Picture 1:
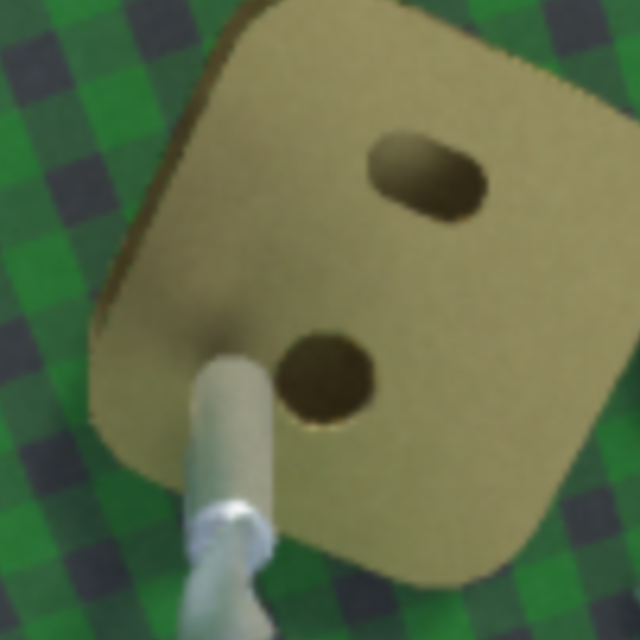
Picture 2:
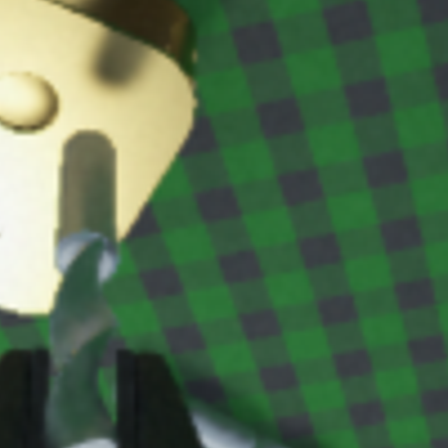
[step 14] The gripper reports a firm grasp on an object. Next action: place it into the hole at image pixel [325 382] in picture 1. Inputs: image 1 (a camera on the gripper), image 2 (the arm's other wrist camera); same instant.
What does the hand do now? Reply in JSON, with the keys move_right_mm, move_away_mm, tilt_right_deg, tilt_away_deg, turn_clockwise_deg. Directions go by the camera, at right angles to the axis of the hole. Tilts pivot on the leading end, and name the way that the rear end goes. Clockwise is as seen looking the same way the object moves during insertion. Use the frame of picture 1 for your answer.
{"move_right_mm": 11.3, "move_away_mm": 6.0, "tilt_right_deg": 7, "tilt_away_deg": -7, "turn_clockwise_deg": 0}
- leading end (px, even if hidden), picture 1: x=232, y=388
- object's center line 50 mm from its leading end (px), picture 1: x=226, y=623
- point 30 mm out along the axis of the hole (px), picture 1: x=356, y=464
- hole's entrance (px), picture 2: x=22, y=103
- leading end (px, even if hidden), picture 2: x=88, y=151
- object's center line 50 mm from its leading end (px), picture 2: x=84, y=316
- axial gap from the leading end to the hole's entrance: 9.8 mm
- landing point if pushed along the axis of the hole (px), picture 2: x=93, y=119
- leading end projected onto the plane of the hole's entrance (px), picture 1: x=227, y=364

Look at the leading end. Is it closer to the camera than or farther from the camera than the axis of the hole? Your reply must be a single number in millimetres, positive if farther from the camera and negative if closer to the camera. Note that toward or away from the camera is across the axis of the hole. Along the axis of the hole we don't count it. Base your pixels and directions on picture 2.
0.3
